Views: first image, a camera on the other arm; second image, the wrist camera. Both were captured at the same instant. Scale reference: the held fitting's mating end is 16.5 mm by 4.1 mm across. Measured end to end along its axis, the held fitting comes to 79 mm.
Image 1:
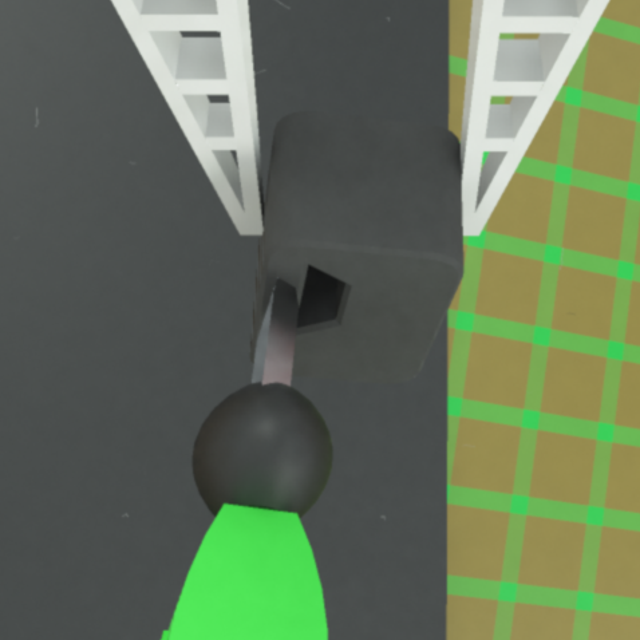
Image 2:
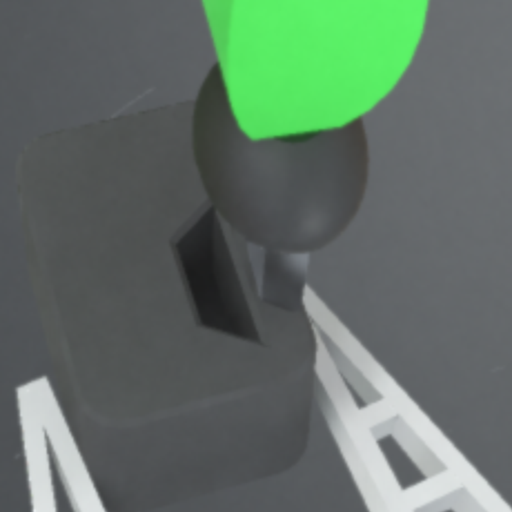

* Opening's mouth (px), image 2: (212,274)
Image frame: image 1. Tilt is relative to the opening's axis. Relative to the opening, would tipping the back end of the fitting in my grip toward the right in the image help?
Yes
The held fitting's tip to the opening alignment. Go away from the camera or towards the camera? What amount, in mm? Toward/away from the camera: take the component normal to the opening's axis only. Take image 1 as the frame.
Away, 2 mm
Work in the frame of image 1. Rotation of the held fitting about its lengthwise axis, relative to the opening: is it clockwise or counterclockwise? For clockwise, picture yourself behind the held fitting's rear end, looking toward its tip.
Clockwise
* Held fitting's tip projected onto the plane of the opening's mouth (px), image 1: (281,293)
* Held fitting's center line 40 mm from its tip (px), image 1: (249,567)
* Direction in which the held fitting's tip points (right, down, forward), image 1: [0.06, -0.87, 0.50]
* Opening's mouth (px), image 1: (320,304)
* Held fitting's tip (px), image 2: (266,271)
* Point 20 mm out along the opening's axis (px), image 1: (314,427)
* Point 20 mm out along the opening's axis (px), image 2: (213,178)
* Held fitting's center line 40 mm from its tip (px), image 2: (289,56)
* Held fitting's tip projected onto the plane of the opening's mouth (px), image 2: (265,275)
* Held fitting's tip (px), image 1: (281,298)
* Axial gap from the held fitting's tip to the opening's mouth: 1 mm
